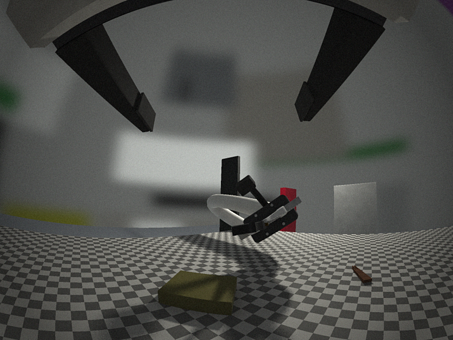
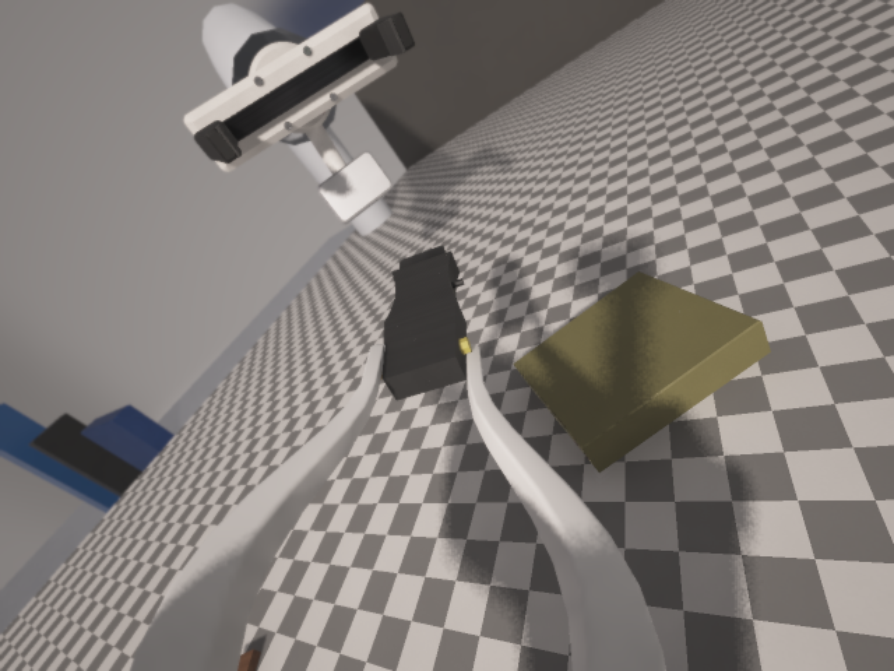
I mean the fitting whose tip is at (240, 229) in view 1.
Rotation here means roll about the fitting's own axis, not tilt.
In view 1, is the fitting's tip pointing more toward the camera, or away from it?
toward
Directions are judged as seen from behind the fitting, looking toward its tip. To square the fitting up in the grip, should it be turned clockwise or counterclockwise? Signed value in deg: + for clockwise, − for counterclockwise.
20.4
